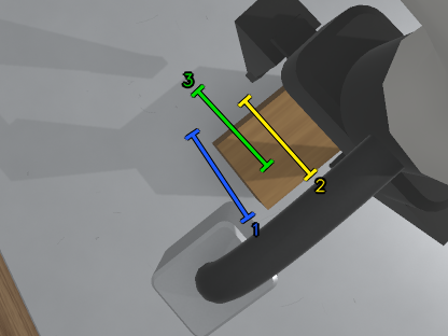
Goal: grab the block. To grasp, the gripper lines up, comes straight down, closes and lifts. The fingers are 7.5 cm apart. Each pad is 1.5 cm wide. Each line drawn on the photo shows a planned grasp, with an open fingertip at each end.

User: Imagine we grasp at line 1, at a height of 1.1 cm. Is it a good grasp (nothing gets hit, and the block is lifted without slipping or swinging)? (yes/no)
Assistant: no
